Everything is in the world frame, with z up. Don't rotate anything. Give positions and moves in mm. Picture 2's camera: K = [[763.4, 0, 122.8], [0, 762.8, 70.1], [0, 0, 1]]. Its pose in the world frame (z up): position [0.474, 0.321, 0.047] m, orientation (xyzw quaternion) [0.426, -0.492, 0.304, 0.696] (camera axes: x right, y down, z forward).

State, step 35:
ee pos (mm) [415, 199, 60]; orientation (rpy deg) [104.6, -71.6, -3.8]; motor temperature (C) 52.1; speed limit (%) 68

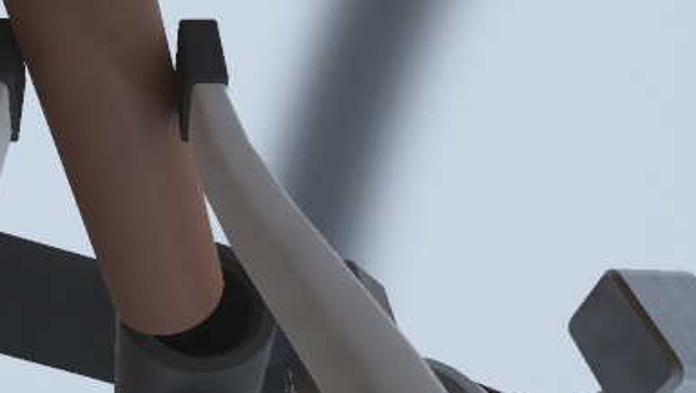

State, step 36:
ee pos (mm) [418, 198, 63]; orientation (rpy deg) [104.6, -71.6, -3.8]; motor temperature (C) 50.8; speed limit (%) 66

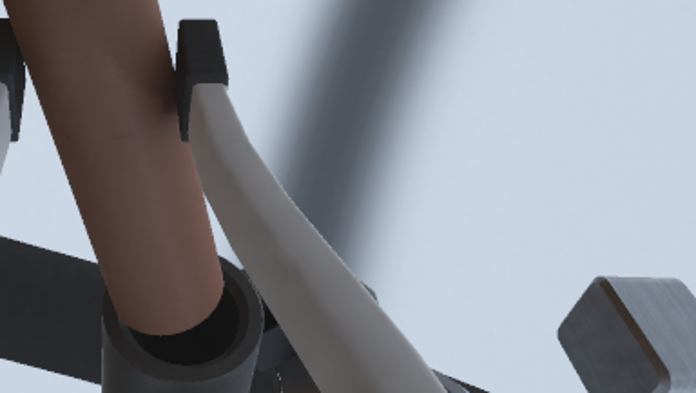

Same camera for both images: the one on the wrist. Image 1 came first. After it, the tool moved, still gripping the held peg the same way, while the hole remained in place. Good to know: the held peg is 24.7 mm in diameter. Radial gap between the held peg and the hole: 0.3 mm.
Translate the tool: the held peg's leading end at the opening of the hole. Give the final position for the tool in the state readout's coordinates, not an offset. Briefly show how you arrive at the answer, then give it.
Now at [418, 198, 63]
Move by [-4, 0, 5]
x: 418 - 4 = 414
y: 198 + 0 = 198
z: 63 + 5 = 68
Answer: [414, 198, 68]
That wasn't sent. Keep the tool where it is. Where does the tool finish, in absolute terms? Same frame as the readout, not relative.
[418, 198, 63]
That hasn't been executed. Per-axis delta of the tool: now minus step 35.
[3, -1, 3]
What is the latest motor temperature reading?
50.8 C
